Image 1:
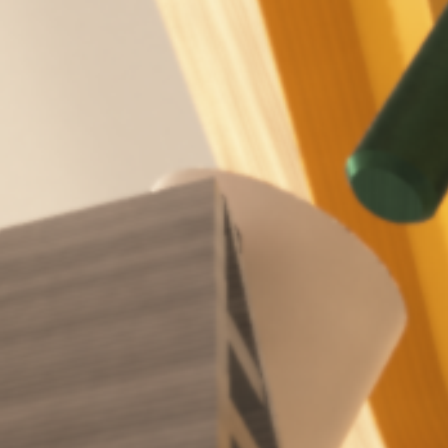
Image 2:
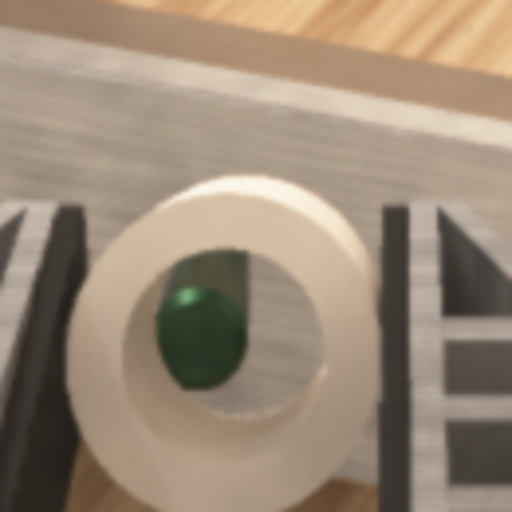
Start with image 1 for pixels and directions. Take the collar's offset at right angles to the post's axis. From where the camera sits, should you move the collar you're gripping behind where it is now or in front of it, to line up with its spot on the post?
Behind

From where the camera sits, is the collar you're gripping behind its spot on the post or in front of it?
In front

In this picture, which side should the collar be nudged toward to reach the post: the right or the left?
It should be nudged toward the right.

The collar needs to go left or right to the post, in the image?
Right

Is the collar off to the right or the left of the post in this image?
The left

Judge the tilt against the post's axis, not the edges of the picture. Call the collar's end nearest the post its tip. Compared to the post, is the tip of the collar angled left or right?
Left.

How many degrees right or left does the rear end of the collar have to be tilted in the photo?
2° left.

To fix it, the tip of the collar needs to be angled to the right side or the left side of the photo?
It needs to be angled to the right side.

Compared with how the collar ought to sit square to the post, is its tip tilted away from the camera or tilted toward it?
Toward it

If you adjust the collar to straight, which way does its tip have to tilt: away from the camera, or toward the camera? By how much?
Away from the camera, 4 degrees
